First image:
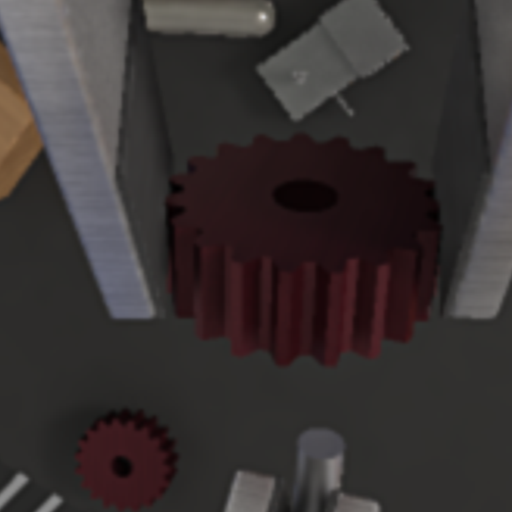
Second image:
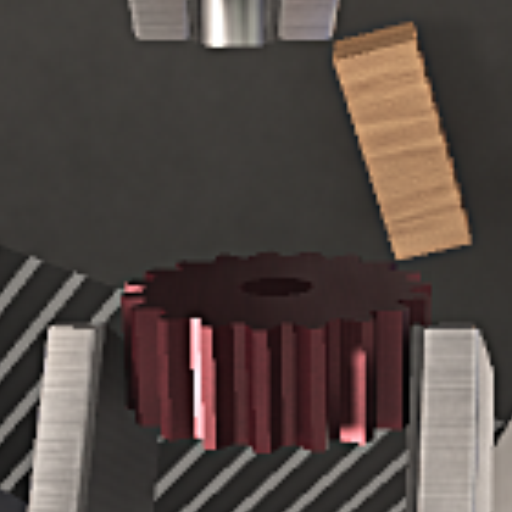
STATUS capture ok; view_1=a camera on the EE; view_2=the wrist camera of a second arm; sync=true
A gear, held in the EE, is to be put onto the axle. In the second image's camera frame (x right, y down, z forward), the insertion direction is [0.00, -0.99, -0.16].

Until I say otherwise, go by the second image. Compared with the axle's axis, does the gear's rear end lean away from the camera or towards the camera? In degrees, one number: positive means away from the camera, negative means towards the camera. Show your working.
Leading end at (276,286)
10 mm back along its center line: (278,370)
If it were straight, that would be at (275,370)
The difference has a component of 0.2 px towards the camera
At about 2.79 px/mm, that's 0.2 / 2.79 = 0.1 mm
Its rear end leans asin(0.1 / 10) = 1° that way, so its leading end points away from the camera
So: -1
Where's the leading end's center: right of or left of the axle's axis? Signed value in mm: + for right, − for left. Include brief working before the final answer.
Leading end at (276,286), axle at (234,43)
Gap along the axis ≈ 27.3 mm
Pushed straight on, it lands at (277,44)
Its miss has a component of 43.9 px right
Scale that way ≈ 9.11 px/mm
Offset = 43.9 / 9.11 = 4.8 mm
So: 4.8
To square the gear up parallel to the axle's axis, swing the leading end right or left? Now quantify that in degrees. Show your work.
Leading end at (276,286)
10 mm back along its center line: (278,370)
If it were straight, that would be at (275,370)
The difference has a component of 2.4 px right
At about 8.72 px/mm, that's 2.4 / 8.72 = 0.3 mm
Its rear end leans asin(0.3 / 10) = 2° that way, so its leading end points left
So: right, 2 degrees
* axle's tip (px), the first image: (321,443)
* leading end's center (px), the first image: (300,284)
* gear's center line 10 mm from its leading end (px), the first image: (304,218)
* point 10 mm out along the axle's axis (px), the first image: (327,390)
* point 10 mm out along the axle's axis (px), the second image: (234,133)
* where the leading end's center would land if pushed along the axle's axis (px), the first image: (287,441)
